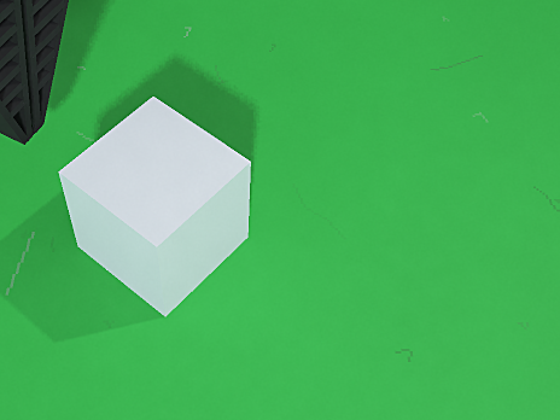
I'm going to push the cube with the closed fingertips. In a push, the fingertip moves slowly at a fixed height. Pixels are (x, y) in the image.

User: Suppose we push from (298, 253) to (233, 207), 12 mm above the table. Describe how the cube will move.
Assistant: It slides, and turns counterclockwise by about 15° (seen from above).
